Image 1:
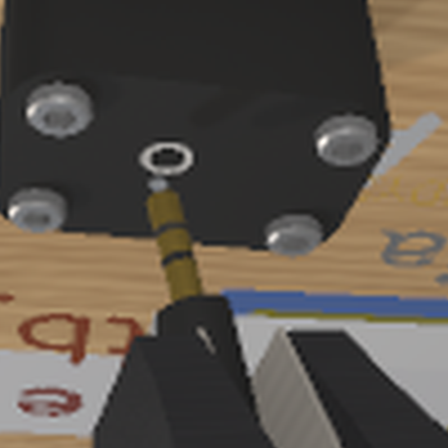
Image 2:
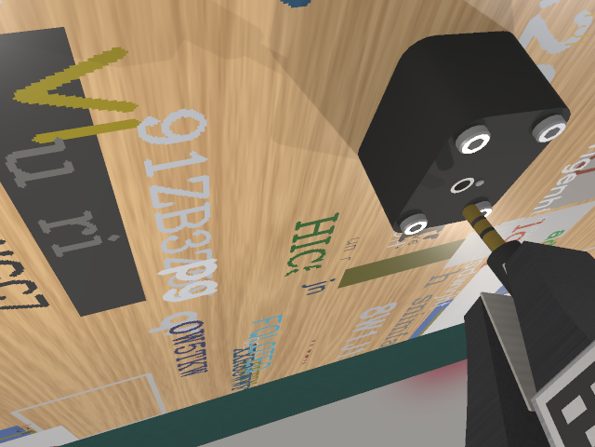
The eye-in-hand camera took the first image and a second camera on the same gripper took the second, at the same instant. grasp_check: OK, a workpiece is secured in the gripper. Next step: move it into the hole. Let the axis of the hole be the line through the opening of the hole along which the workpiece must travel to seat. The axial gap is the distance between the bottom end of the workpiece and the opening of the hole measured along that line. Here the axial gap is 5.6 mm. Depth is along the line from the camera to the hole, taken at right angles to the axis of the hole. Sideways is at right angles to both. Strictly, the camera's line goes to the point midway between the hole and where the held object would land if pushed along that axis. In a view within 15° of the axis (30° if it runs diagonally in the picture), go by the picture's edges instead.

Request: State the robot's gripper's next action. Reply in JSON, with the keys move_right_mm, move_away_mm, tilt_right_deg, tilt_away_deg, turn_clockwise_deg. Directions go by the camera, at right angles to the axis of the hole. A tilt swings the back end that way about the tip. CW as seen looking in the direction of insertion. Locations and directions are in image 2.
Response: {"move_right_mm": 1.5, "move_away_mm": -0.2, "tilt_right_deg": -8, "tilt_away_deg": 9, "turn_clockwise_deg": 0}
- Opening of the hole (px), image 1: [167, 158]
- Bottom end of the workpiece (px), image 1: [161, 195]
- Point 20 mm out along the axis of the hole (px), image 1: [172, 321]
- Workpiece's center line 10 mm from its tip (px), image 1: [183, 278]
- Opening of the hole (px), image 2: [462, 185]
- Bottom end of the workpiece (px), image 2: [467, 208]
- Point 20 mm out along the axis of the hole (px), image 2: [504, 259]
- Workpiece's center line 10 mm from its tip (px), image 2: [493, 240]
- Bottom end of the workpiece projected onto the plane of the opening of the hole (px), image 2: [456, 188]
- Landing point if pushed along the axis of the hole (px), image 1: [159, 152]
